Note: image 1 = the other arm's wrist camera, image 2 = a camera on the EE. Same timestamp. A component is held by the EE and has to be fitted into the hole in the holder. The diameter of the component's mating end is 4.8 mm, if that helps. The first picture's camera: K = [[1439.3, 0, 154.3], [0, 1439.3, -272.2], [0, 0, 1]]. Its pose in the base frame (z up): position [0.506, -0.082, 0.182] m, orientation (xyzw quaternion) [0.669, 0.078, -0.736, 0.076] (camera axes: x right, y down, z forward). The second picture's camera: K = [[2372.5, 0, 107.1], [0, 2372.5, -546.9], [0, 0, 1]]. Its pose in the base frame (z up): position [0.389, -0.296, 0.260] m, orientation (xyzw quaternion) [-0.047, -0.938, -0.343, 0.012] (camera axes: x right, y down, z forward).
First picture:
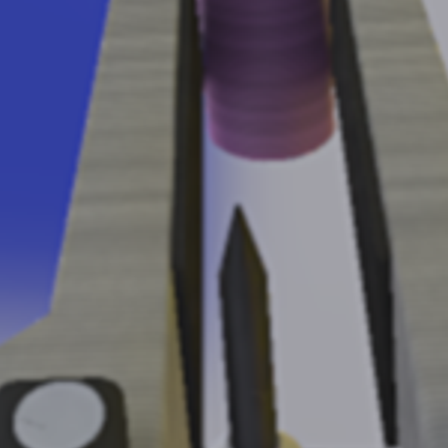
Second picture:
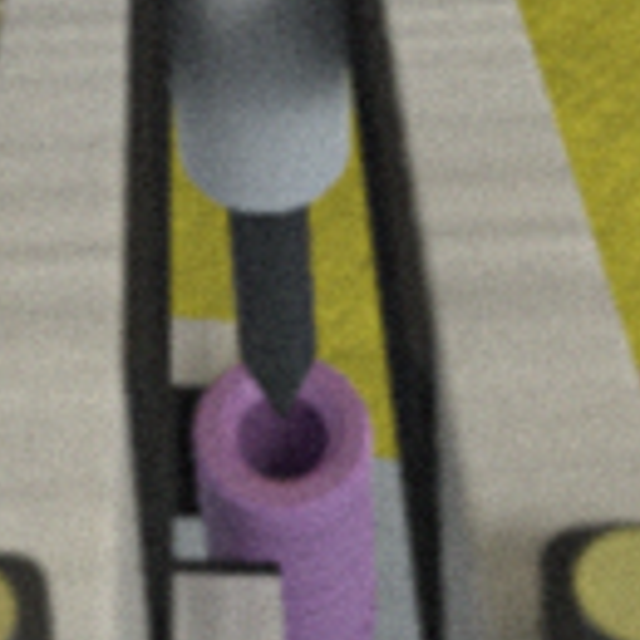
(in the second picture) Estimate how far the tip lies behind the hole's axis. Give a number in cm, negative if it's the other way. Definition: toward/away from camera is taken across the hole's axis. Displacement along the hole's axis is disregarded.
-0.36
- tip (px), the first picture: (237, 205)
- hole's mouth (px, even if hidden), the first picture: (272, 131)
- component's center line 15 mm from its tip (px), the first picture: (247, 348)
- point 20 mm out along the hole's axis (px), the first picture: (285, 326)
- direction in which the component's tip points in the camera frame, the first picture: [-0.07, -0.97, -0.21]
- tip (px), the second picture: (281, 414)
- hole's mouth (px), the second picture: (281, 428)
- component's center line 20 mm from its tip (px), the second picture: (268, 218)
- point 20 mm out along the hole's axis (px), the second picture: (267, 241)
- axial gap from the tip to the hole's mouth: 0.73 cm
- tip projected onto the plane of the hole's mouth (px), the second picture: (286, 479)
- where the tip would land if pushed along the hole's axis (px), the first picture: (232, 133)
